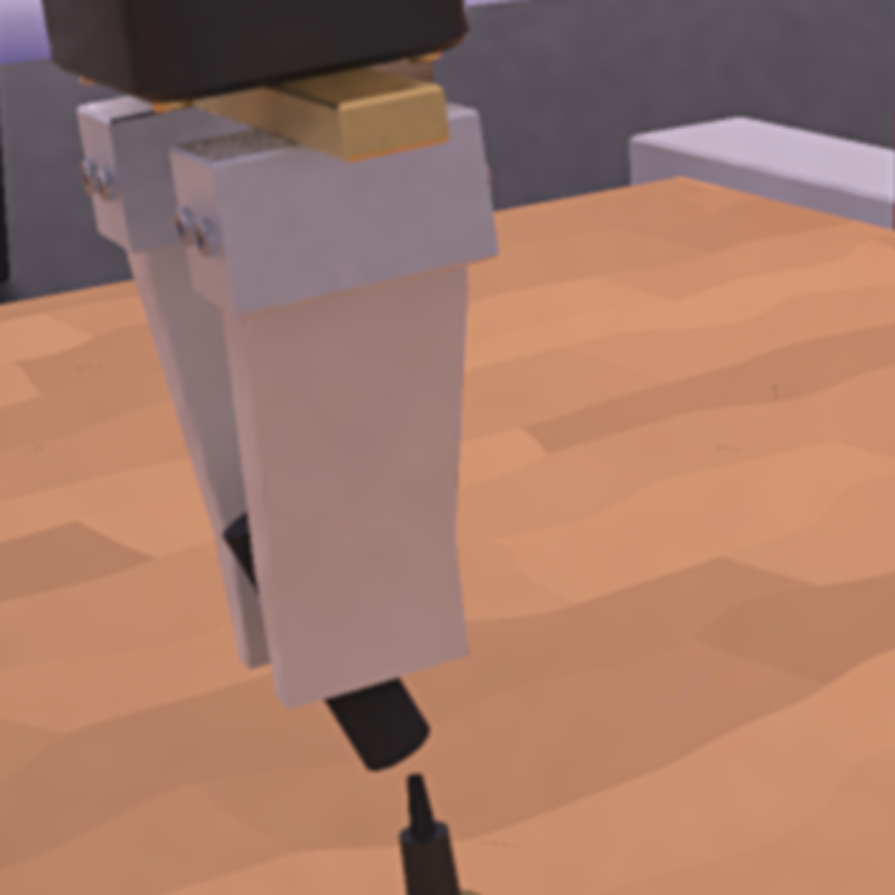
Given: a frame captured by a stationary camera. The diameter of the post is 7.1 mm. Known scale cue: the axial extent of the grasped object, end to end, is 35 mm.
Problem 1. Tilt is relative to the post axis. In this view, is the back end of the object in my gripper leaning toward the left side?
Yes
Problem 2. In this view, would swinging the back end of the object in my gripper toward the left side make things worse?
Yes
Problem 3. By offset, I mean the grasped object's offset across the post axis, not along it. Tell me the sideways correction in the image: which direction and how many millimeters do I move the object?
Right, 1.3 mm
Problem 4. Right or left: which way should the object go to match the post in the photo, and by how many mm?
Right, 1.3 mm
